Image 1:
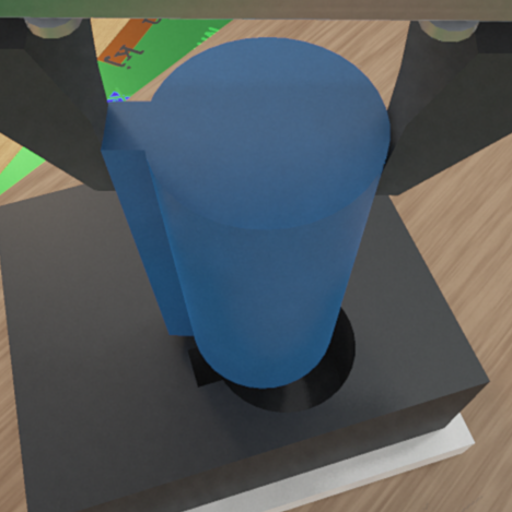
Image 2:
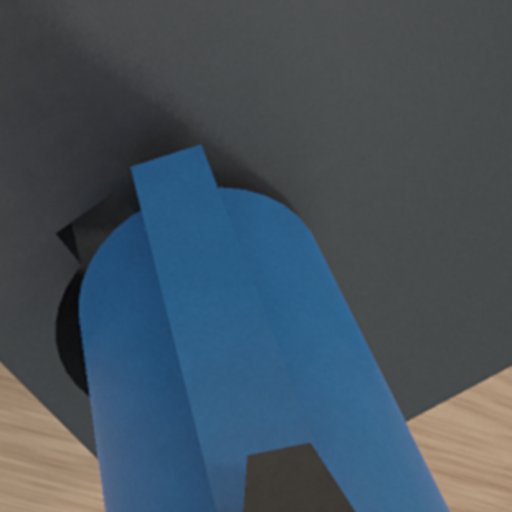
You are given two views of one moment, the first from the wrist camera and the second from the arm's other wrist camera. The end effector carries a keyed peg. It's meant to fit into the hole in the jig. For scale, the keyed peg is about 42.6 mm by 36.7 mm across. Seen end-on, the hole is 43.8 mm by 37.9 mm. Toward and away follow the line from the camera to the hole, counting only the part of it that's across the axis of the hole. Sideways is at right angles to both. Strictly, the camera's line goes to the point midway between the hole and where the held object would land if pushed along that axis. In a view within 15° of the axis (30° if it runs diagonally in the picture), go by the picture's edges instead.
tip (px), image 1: (262, 319)
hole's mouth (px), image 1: (283, 341)
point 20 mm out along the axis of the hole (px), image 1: (285, 308)
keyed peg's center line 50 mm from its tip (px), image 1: (263, 220)
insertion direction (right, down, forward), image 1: [0.06, 0.51, 0.86]
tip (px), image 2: (200, 301)
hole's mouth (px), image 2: (173, 324)
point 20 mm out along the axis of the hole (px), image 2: (201, 404)
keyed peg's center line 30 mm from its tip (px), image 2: (240, 435)
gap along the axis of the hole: 4 mm
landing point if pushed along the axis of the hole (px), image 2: (195, 287)
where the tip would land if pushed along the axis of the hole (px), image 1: (262, 325)
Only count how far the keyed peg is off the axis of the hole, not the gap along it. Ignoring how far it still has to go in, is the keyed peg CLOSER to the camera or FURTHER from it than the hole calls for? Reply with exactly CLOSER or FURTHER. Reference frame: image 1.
FURTHER
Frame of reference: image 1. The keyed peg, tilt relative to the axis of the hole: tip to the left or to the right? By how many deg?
left, 1 deg
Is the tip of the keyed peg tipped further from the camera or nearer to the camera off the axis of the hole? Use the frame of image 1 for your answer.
further
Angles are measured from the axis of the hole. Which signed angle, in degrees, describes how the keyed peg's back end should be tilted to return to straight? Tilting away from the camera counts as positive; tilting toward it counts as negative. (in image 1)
+3°
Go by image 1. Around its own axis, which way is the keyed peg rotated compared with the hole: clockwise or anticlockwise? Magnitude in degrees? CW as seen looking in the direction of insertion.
clockwise, 18 deg
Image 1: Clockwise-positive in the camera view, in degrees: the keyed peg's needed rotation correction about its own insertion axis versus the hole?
-18°
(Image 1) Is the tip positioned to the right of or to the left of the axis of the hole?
left
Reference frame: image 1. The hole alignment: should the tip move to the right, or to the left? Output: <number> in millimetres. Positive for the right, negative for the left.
6
